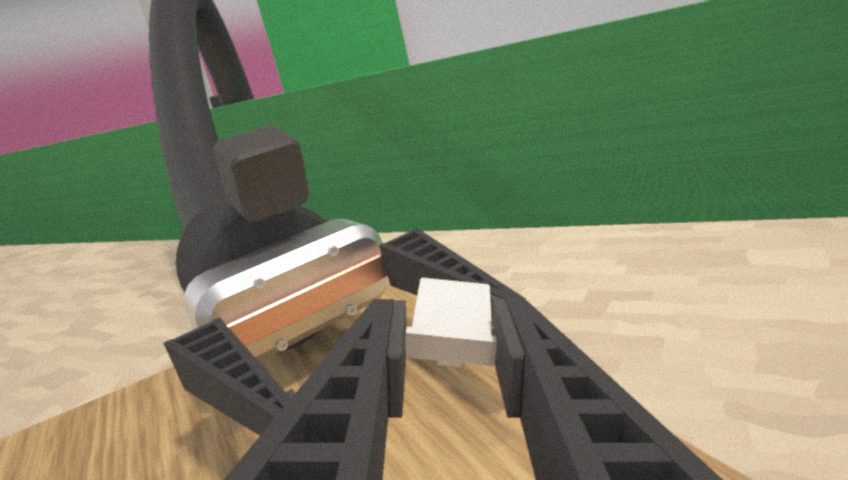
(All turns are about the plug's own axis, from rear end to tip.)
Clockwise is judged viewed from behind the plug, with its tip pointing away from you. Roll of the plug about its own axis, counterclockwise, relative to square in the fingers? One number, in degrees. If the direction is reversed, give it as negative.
-4
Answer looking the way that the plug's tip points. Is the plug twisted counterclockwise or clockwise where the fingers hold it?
Clockwise
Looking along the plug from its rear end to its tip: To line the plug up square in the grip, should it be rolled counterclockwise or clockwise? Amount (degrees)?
4° counterclockwise
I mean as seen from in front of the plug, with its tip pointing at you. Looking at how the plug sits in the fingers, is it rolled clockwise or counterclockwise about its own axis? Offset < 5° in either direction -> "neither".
neither
